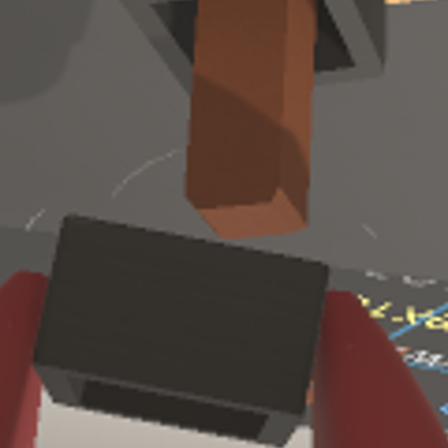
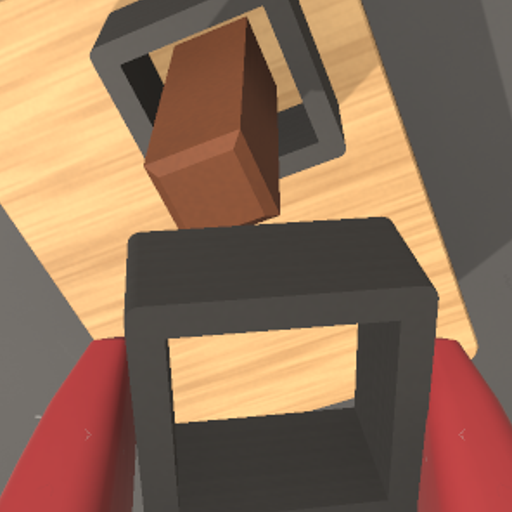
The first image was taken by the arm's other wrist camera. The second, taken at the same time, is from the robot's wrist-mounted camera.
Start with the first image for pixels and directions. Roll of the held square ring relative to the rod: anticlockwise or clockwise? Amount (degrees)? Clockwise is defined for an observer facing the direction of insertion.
Clockwise, 22°

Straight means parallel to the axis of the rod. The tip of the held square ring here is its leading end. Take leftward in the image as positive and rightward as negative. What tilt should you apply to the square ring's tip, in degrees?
7°

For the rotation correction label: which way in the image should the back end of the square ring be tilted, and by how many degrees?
Right, 7°

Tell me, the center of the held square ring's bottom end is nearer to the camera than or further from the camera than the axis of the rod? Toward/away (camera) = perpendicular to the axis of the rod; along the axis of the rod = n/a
Nearer

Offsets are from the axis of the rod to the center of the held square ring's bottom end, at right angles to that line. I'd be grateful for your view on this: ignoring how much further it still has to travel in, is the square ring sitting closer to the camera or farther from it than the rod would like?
closer

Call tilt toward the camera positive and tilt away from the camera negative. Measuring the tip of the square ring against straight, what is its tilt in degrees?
+7°
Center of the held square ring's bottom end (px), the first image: (195, 271)
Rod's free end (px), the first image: (246, 221)
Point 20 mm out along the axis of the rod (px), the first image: (237, 389)
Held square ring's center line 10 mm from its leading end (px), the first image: (176, 364)
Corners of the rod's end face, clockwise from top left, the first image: (198, 209), (271, 202), (293, 233), (223, 239)
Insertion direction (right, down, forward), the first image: [0.06, -0.94, 0.32]
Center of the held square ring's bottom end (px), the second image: (264, 338)
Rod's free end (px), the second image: (212, 197)
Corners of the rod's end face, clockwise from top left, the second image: (158, 177), (233, 149), (265, 215), (193, 241)
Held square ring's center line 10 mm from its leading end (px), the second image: (277, 394)
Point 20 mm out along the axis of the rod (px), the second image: (200, 311)
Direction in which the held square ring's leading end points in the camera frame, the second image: [-0.13, -0.46, 0.88]
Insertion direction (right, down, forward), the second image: [-0.01, -0.57, 0.82]
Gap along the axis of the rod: 11 mm
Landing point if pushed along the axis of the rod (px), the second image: (264, 278)
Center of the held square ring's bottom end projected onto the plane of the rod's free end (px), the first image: (201, 178)

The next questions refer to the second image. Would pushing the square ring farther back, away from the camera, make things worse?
Yes

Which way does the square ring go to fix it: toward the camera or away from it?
Toward the camera, 10 mm.

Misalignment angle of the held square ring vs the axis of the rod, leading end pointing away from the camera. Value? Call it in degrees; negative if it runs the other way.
8

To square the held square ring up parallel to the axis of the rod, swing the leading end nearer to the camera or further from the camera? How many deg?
Nearer, 8°
